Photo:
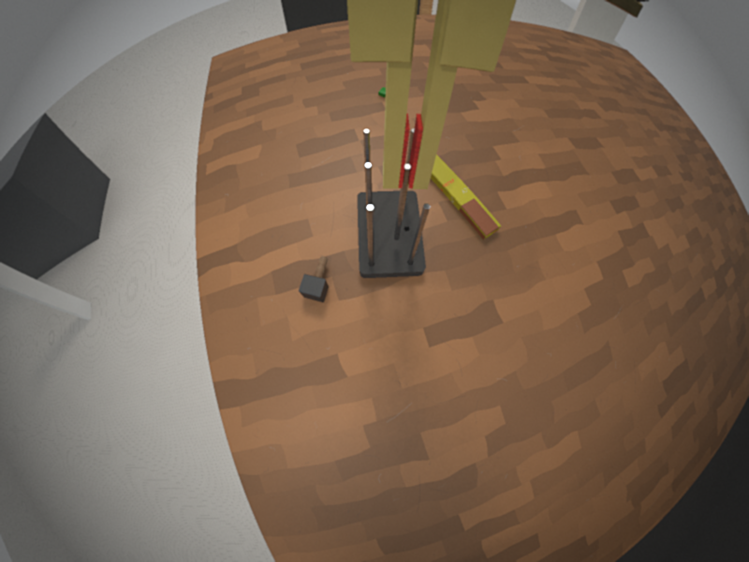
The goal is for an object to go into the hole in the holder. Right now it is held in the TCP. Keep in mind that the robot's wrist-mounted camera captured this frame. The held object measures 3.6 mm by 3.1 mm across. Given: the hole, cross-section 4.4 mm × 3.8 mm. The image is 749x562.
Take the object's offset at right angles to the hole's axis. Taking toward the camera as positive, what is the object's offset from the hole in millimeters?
13 mm
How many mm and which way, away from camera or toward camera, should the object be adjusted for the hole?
13 mm away from the camera.
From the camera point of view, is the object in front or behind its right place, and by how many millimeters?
In front, 13 mm
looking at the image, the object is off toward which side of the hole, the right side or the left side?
the left side
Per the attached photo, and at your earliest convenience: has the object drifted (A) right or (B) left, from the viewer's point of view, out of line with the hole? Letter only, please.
B
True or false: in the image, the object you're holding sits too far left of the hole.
True
